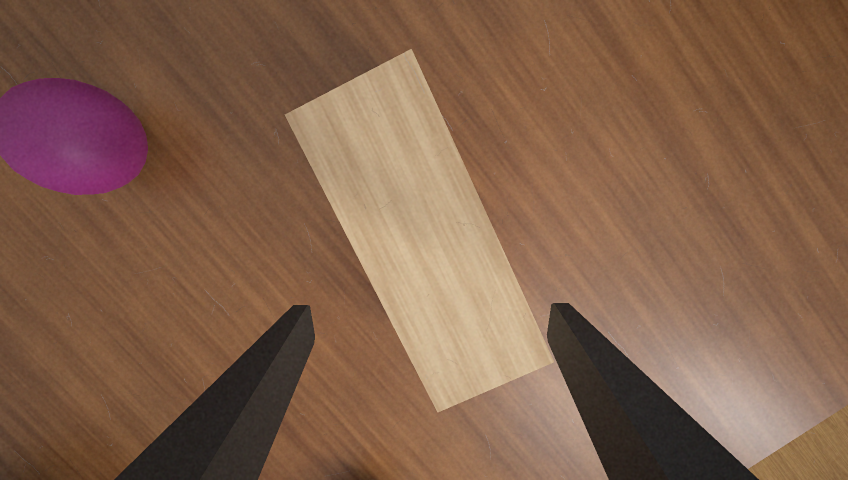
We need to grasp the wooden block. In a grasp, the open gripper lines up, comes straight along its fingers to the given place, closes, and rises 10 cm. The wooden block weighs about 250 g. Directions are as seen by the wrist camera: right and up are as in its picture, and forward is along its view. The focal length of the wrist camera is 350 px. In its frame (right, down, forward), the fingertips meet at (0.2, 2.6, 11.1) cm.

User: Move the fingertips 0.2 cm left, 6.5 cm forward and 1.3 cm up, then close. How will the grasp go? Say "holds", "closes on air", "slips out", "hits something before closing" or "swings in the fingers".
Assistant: hits something before closing
